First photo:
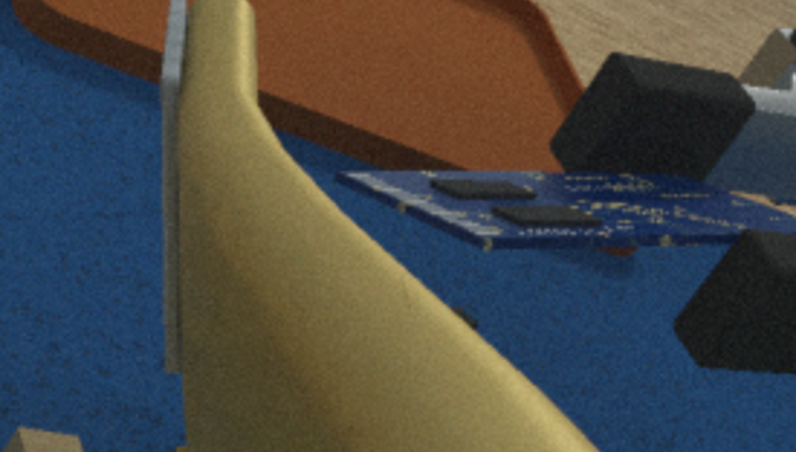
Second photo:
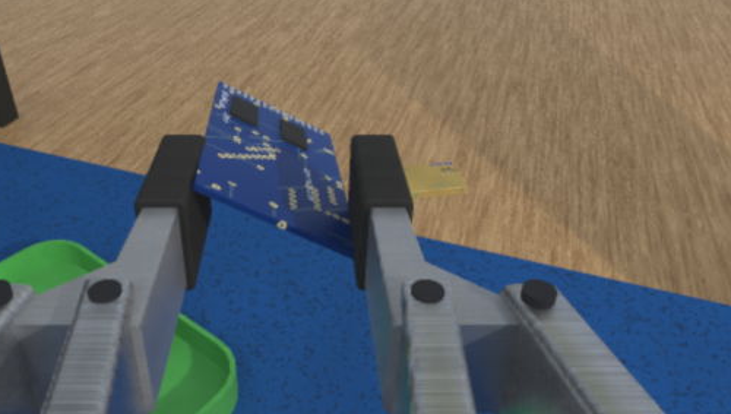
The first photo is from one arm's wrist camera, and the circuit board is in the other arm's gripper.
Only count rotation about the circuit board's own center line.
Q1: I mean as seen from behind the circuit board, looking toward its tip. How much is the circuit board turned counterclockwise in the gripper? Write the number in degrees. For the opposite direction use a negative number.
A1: -28
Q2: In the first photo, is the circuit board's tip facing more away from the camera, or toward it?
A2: toward
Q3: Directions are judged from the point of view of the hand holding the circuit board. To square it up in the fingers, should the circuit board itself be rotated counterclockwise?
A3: yes
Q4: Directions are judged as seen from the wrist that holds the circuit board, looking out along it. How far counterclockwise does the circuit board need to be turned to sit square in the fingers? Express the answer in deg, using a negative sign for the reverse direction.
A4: 28
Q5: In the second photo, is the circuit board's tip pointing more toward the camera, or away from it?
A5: away
